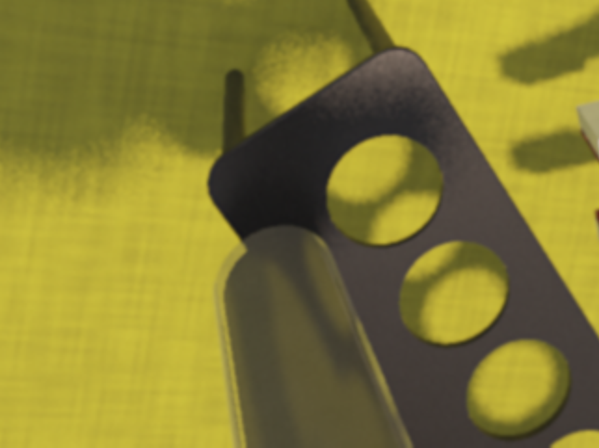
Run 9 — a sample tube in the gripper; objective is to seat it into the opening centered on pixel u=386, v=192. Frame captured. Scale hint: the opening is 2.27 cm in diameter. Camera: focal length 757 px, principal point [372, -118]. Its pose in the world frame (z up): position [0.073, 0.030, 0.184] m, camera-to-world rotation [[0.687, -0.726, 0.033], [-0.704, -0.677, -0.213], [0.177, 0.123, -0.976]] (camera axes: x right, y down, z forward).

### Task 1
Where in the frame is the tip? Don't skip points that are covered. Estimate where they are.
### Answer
[275, 282]
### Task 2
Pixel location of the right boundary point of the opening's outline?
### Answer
[442, 176]
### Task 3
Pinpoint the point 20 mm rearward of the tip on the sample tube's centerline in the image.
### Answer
[296, 359]
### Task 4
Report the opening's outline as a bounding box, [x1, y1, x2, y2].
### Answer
[327, 136, 443, 248]
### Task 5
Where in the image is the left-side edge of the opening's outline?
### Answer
[328, 208]
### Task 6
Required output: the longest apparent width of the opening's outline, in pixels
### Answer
120
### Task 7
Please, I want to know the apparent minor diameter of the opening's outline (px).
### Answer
107
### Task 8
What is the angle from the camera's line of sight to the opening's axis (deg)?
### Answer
31
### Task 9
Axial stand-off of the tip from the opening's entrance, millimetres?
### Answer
7.9 mm
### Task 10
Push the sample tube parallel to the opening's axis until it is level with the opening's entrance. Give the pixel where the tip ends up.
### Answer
[272, 255]
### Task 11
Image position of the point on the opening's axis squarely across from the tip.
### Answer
[394, 215]
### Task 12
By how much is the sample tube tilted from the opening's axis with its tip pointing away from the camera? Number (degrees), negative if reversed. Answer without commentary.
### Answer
1
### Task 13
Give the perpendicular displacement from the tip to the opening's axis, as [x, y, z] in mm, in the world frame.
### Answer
[22.4, -8.3, 0.0]
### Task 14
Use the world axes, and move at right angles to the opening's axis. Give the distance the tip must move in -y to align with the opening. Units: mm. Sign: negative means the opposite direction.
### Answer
8.3
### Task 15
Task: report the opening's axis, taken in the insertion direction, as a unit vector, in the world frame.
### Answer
[0.00, 0.00, -1.00]
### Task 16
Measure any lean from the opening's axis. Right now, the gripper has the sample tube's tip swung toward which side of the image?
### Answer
Left
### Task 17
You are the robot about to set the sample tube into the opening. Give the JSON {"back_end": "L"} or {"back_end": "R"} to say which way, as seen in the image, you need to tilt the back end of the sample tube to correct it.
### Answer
{"back_end": "L"}
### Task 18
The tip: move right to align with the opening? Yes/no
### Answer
yes
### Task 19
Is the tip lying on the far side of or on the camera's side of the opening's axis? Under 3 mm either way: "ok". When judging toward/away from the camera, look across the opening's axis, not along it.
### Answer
far side
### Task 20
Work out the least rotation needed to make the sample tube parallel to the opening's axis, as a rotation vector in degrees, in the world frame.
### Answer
[-3, -6, 0]
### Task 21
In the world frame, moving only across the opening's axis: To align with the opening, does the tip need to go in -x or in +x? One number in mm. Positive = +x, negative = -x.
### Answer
22.4
